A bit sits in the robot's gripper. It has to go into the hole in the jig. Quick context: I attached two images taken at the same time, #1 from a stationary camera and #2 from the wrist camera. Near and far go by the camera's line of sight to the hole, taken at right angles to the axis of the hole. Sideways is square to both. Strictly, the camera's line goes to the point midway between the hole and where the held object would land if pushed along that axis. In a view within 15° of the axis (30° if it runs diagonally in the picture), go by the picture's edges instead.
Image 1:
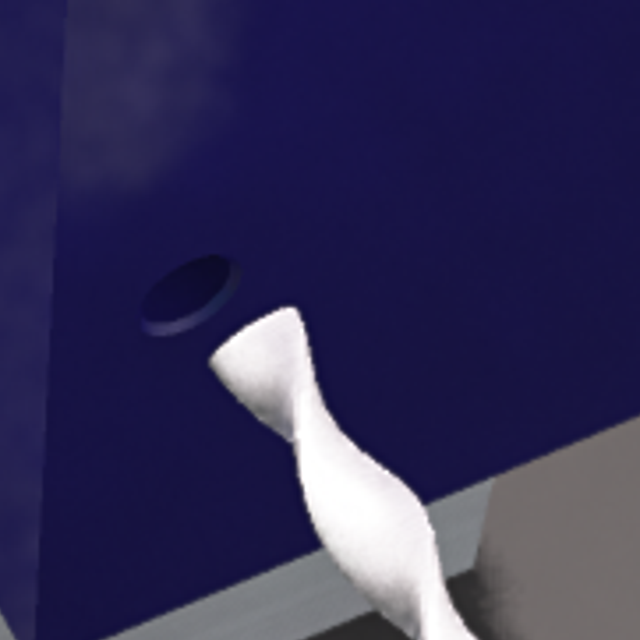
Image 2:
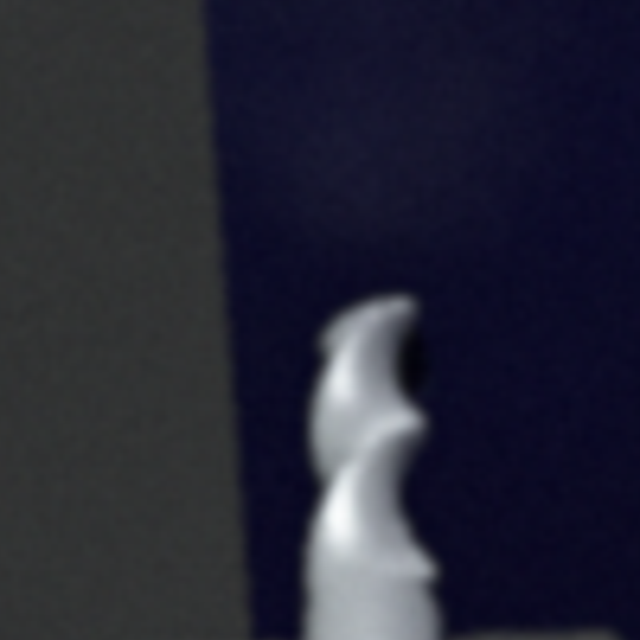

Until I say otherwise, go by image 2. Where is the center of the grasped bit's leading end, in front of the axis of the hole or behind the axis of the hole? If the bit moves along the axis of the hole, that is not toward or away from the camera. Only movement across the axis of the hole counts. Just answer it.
In front
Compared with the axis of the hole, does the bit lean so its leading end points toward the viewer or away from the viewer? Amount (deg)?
0°
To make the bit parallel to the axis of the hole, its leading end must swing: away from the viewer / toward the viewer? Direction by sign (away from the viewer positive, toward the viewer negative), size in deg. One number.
0
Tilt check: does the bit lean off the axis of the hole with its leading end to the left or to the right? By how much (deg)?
0°
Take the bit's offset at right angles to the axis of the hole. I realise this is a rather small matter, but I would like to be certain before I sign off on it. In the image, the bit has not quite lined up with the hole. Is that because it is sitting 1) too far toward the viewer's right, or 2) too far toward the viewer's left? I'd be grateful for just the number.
2
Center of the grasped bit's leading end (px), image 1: [252, 337]
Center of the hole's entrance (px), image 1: [189, 295]
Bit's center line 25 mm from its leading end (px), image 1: [409, 583]
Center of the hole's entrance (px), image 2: [380, 366]
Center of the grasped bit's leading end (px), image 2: [369, 328]
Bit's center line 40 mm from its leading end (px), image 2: [372, 599]
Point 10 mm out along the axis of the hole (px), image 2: [381, 420]
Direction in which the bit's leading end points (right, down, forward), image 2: [-0.02, -0.52, 0.86]
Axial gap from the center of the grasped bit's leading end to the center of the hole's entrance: 10.8 mm
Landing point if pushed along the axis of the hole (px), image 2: [369, 273]
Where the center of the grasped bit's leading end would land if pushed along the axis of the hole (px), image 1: [188, 235]
